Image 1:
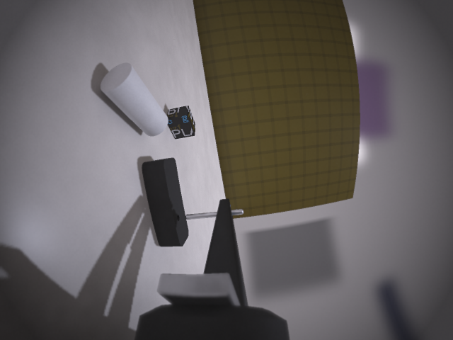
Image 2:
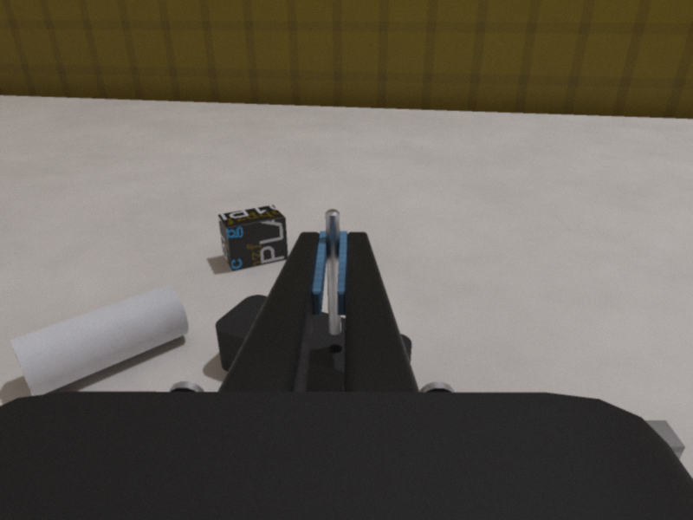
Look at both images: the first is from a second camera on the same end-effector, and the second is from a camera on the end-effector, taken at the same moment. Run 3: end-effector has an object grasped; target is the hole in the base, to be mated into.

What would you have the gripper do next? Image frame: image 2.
It's lined up and straight, so guide it straight in.
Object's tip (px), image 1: (186, 217)
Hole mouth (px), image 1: (178, 217)
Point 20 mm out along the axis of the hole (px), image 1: (203, 215)
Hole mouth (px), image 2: (335, 348)
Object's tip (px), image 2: (334, 332)
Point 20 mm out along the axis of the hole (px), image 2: (334, 297)
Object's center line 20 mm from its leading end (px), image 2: (333, 279)
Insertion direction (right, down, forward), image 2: [0.00, 0.88, 0.47]
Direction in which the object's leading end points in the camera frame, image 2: [0.01, 0.88, 0.47]
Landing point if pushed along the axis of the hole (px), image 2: (335, 348)
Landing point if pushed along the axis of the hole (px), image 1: (178, 217)
